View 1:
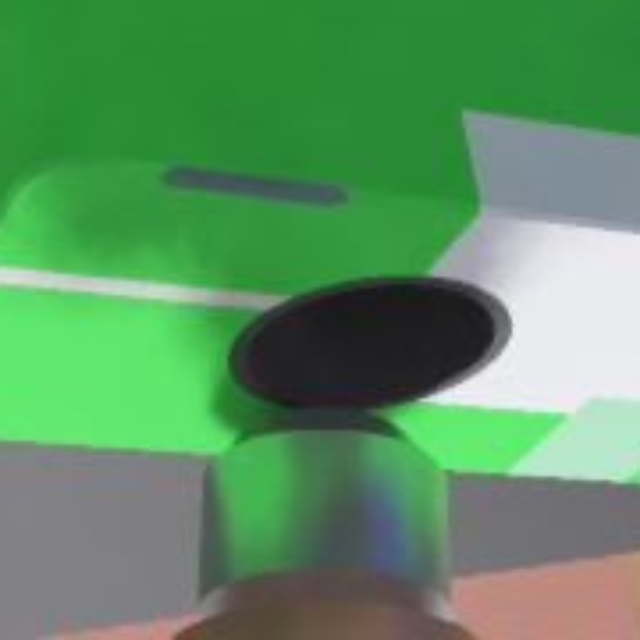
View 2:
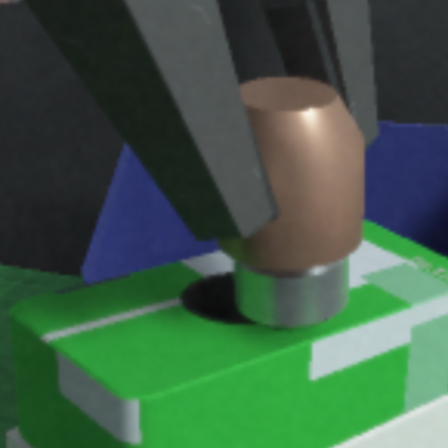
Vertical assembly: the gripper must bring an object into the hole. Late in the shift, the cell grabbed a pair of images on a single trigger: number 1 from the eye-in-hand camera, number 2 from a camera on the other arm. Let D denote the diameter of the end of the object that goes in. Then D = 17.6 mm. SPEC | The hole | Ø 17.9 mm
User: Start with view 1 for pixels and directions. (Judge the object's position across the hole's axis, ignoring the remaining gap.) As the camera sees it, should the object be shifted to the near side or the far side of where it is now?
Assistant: the near side
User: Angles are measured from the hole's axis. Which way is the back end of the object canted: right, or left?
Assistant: It's canted left.
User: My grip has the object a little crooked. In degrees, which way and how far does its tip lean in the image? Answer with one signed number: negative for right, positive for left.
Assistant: -7°
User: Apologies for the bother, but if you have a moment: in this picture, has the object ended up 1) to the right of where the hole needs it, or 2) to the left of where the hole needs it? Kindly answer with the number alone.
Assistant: 2
